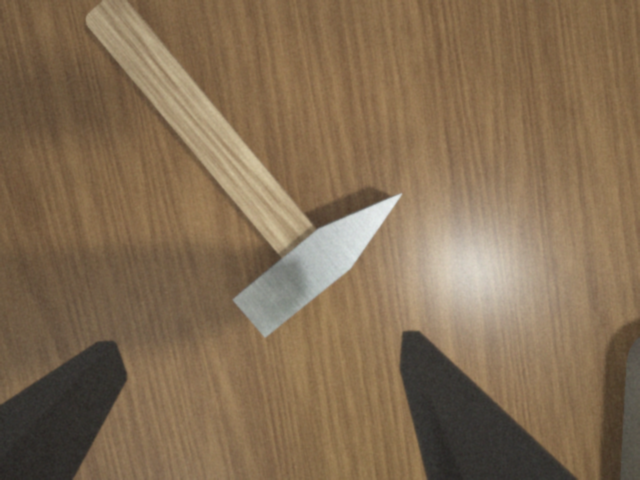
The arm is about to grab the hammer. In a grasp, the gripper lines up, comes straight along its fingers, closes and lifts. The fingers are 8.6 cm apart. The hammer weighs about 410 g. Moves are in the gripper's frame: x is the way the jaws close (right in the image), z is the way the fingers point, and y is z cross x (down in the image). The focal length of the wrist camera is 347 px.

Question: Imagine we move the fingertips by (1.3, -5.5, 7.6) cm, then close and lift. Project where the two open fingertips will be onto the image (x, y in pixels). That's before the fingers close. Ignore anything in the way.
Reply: (206, 139) and (401, 131)

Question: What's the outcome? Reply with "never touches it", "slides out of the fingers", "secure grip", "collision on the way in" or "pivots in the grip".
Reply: never touches it

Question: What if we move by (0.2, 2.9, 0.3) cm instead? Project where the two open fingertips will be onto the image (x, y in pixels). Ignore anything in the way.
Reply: (155, 417) and (400, 409)

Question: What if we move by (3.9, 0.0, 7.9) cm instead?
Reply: (276, 245) and (443, 239)

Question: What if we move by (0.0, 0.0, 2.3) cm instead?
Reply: (154, 313) and (386, 305)

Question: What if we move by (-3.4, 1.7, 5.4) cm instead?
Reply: (119, 305) and (300, 298)

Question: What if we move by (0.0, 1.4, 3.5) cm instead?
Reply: (174, 323) and (380, 316)

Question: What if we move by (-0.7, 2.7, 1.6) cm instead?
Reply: (143, 384) and (367, 376)

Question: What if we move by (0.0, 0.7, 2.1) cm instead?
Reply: (155, 333) and (387, 325)
